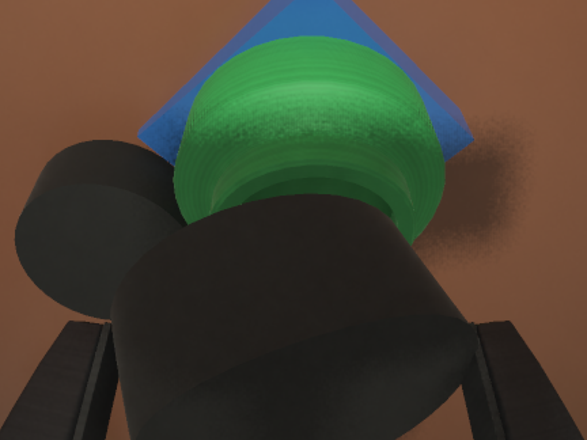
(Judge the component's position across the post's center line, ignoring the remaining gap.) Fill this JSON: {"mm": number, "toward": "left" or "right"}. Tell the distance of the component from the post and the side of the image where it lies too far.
{"mm": 10.1, "toward": "left"}
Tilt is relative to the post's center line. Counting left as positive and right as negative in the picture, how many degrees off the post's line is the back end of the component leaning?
-19°
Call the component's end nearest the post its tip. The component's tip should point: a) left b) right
b
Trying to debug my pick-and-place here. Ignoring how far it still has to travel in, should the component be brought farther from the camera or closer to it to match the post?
Farther
